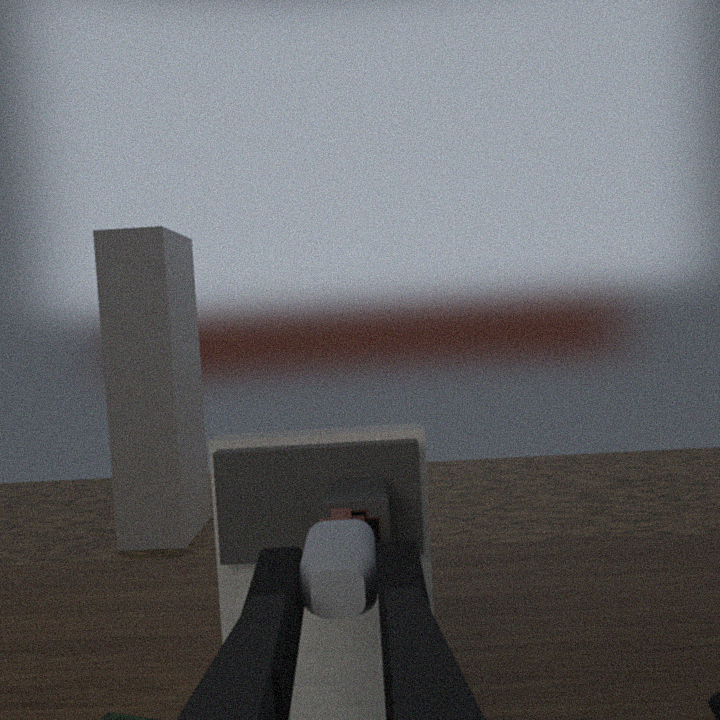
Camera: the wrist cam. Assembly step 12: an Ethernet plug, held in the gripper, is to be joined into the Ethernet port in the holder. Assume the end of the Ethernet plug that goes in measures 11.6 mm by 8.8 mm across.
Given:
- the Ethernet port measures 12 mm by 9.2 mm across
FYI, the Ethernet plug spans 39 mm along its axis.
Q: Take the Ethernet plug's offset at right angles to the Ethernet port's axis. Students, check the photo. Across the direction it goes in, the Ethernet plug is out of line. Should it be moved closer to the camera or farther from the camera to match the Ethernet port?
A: Farther

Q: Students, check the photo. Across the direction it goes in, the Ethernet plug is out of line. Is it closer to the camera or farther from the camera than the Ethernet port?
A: Closer

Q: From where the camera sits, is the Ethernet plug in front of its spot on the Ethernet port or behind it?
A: in front

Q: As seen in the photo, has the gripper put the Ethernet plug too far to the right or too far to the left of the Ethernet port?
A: It has put it too far to the left.

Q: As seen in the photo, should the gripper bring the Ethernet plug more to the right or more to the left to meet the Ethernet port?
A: It should bring it more to the right.
